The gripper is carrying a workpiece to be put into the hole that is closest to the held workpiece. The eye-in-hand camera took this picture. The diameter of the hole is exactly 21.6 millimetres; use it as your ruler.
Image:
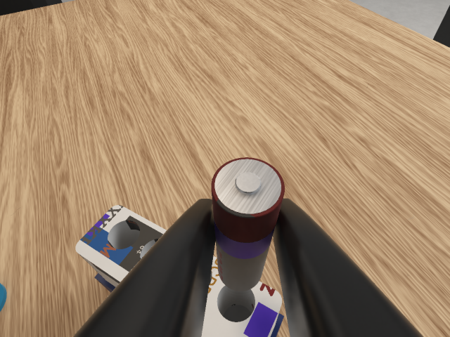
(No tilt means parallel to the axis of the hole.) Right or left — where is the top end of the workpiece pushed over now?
It is pushed over to the right.
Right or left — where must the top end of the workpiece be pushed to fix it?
It must be pushed to the left.
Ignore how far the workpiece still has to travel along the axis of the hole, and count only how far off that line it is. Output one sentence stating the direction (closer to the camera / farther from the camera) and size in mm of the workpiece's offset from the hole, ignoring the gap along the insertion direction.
The workpiece is 3.7 mm farther from the camera.
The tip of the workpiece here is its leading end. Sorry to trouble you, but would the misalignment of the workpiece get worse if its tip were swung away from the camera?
Yes
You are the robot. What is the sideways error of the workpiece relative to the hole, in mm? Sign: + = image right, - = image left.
+3.2 mm
